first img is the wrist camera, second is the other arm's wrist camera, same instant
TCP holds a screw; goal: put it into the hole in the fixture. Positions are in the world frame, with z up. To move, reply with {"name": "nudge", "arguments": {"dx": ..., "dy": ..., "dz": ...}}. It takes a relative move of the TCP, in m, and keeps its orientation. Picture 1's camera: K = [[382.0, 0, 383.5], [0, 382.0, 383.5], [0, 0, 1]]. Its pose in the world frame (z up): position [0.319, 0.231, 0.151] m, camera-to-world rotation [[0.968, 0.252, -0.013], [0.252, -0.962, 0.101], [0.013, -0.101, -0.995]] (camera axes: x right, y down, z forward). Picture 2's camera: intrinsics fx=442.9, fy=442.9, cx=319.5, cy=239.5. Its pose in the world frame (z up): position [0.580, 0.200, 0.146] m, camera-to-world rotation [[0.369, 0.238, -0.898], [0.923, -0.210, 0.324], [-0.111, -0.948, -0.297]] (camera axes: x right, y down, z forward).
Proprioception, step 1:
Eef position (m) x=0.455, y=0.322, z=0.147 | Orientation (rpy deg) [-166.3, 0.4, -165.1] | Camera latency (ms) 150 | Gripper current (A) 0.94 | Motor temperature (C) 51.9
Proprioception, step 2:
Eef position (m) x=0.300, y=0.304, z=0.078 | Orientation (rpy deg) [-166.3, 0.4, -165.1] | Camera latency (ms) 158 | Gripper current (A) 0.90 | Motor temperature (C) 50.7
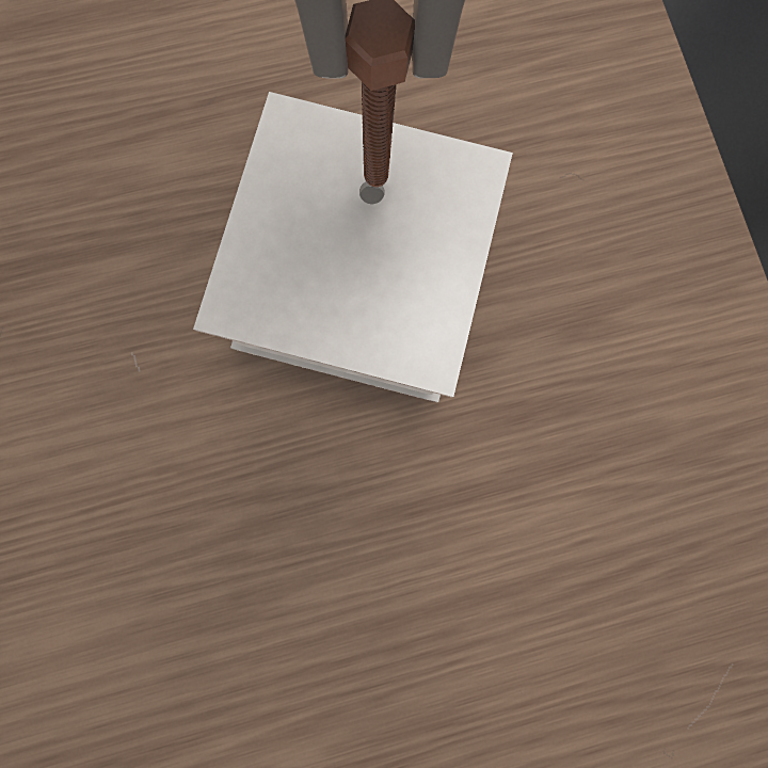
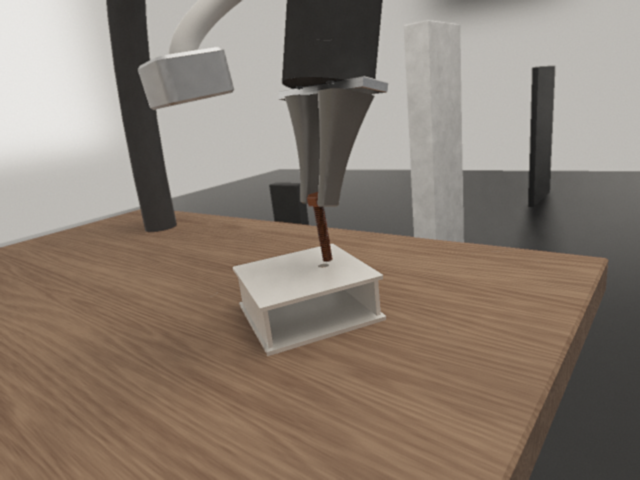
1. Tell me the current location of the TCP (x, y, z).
x=0.300, y=0.304, z=0.078
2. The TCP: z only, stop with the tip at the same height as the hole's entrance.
{"name": "nudge", "arguments": {"dx": 0.000, "dy": 0.000, "dz": -0.004}}
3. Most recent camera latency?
158 ms
